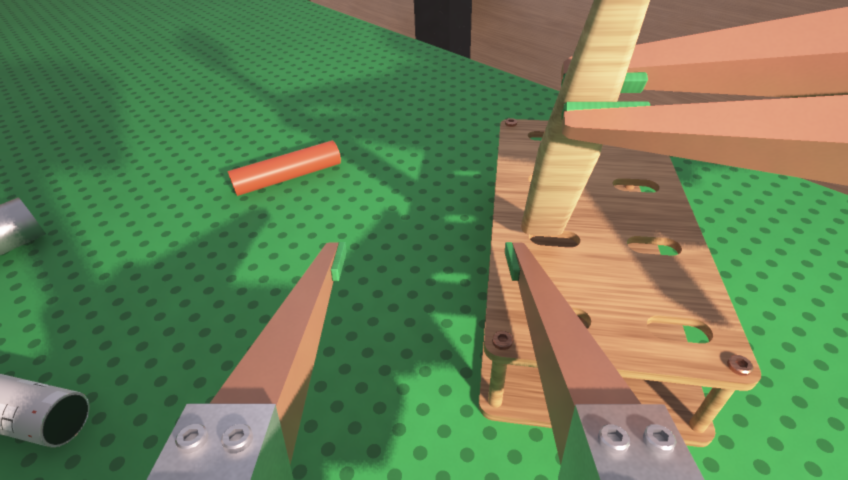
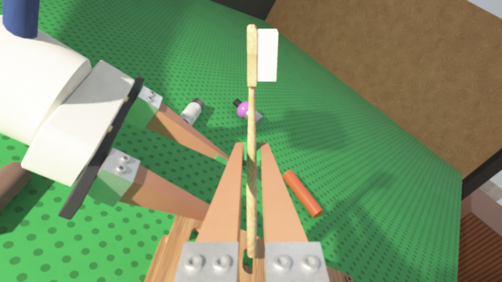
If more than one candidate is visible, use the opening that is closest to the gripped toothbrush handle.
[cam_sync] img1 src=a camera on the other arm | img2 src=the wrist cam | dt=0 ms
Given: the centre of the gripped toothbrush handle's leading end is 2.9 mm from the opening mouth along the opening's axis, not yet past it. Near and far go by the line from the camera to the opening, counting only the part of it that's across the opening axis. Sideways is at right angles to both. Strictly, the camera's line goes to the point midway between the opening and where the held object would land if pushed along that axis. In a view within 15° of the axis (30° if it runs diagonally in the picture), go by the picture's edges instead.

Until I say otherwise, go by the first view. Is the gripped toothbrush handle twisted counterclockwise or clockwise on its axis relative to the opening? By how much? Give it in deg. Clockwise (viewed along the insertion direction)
2° counterclockwise
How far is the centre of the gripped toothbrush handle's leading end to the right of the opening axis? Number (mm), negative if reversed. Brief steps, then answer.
Leading end at (541, 230), opening at (554, 238)
Gap along the axis ≈ 2.9 mm
Pushed straight in, it lands at (540, 236)
Its miss has a component of 14.5 px left
Scale that way ≈ 2.7 px/mm
Offset = 14.5 / 2.7 = 5.4 mm
Answer: -5.4
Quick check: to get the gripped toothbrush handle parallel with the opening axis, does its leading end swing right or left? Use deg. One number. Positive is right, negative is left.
4
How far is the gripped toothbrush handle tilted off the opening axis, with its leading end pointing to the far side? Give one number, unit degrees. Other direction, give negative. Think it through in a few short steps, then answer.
If it were straight, the gripped toothbrush handle would be seen about 50° from end-on
It's seen about 21° from end-on
Its back end leans 50 - 21 = 29° to the near side, so its leading end points to the far side
Answer: 29
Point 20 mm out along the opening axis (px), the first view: (562, 195)
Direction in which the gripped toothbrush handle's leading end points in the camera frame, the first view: [0.11, 0.33, 0.94]
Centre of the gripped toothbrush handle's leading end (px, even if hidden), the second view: (251, 251)
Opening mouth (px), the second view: (249, 260)
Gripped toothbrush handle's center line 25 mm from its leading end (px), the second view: (251, 226)
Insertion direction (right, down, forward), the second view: [-0.49, 0.73, 0.47]
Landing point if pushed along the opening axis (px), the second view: (249, 254)
